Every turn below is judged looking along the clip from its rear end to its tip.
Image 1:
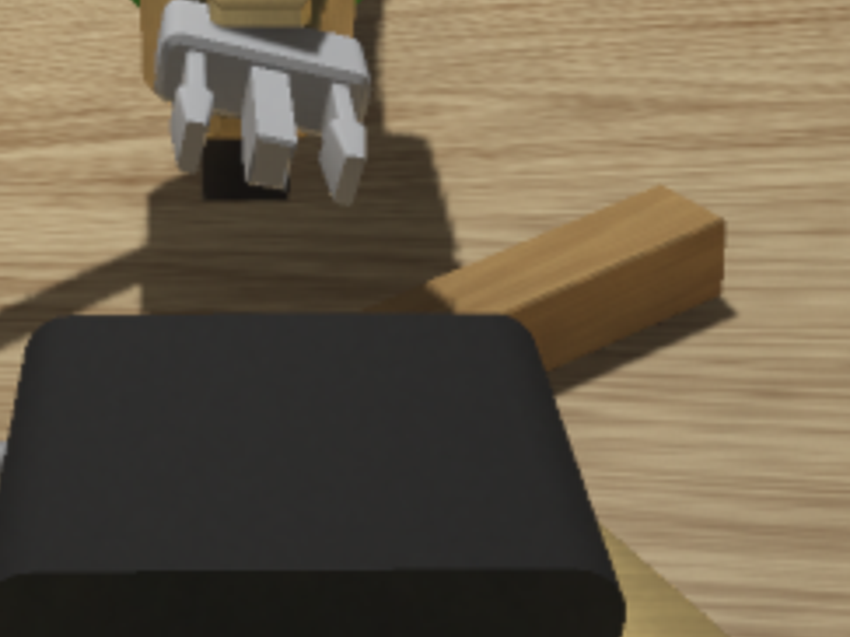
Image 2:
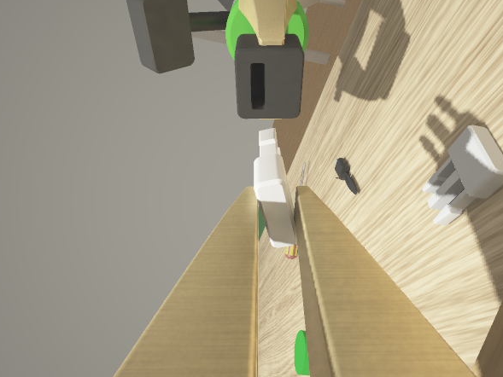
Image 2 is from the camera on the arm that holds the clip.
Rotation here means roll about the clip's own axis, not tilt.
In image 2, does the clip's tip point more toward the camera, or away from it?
away
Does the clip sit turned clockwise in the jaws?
no
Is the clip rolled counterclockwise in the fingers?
yes
